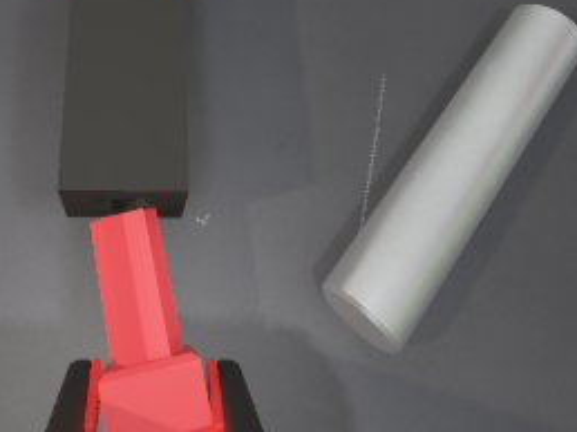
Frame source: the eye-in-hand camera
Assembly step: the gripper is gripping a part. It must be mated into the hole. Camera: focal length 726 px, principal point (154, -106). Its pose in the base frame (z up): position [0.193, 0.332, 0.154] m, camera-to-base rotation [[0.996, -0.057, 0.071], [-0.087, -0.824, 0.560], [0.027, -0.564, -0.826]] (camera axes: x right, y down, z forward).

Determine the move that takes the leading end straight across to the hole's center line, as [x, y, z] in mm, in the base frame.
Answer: [0.2, 0.0, 0.1]
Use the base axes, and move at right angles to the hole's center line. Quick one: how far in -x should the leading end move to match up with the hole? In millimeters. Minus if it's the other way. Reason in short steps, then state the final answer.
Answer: Move right ≈ 0.2 mm, along [1.00, -0.09, -0.01]
Move away from the camera ≈ -0.1 mm, along [-0.01, 0.00, -1.00]
x: 0.2 × 1.0 + -0.1 × -0.01 = 0.2 mm
Final answer: -0.2
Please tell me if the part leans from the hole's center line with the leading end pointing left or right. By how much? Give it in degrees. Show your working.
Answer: Leading end at (122, 215)
30 mm back along its center line: (157, 414)
If it were straight, that would be at (118, 422)
The difference has a component of 39.8 px right
At about 6.32 px/mm, that's 39.8 / 6.32 = 6.3 mm
Its tail end leans asin(6.3 / 30) = 12° that way, so its leading end points left
Final answer: 12 degrees left
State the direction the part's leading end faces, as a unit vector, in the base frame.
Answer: [-0.12, 0.99, 0.12]
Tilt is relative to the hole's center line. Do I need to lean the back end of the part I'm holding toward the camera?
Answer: Yes.
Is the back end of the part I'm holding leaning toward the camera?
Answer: No.
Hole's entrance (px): (124, 205)
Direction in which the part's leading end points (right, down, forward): [-0.21, -0.87, 0.45]
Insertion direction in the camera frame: [0.00, -0.83, 0.56]
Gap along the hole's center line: 1.6 mm
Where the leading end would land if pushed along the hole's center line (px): (122, 205)
